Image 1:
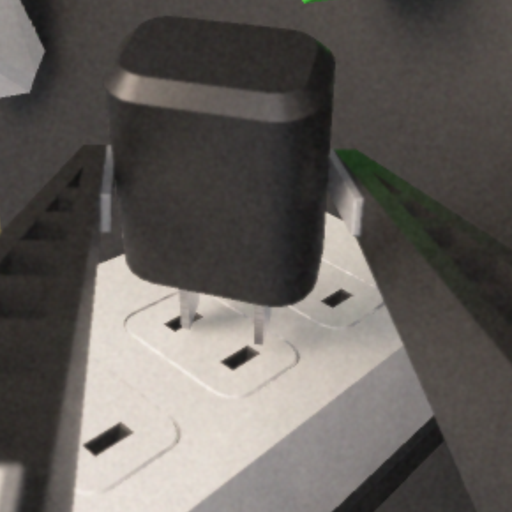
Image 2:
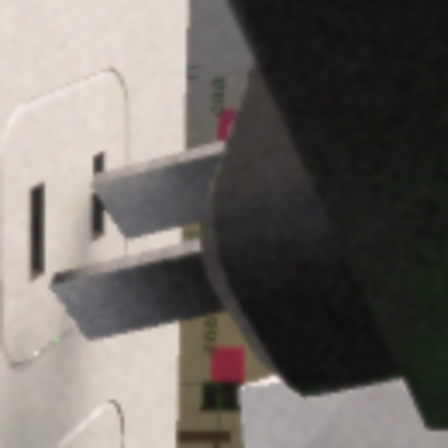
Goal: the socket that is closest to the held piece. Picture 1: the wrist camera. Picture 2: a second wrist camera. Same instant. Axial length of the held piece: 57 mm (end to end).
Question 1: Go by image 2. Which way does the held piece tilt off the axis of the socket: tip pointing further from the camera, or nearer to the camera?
further
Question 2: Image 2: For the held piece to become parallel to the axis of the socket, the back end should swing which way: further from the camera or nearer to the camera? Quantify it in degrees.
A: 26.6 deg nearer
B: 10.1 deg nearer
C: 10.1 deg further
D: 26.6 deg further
C
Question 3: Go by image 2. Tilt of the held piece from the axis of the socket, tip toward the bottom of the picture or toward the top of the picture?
down
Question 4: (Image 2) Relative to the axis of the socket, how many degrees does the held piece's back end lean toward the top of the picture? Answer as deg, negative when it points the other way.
18.6
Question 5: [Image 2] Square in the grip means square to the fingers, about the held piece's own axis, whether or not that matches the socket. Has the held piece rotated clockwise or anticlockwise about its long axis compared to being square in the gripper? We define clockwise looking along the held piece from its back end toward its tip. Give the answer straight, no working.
clockwise
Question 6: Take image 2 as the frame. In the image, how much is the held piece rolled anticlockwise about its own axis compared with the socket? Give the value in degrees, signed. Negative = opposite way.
26.5
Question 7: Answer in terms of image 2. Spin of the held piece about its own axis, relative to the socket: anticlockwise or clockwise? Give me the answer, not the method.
anticlockwise
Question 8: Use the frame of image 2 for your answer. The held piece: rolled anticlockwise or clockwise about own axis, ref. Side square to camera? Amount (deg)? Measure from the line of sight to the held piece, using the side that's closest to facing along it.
34.9 deg anticlockwise
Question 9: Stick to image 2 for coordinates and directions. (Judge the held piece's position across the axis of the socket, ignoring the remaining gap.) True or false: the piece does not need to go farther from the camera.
True
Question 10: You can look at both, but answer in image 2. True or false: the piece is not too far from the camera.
False
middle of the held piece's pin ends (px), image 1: (226, 323)
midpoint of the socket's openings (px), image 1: (211, 338)
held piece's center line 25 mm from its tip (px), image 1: (223, 219)
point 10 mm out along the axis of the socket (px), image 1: (220, 287)
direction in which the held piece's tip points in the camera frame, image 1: [0.06, 0.83, 0.56]
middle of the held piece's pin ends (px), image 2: (88, 256)
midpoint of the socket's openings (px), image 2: (68, 213)
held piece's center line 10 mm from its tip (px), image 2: (195, 231)
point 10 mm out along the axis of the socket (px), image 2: (185, 228)
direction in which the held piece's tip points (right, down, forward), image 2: [-0.94, 0.18, 0.30]
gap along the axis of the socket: 1.8 mm
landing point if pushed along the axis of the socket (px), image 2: (67, 254)
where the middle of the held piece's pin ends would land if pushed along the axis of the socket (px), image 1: (224, 332)
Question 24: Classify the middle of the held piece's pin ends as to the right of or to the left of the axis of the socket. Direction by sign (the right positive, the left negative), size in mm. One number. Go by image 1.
2.1
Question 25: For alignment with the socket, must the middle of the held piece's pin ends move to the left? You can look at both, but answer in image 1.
yes
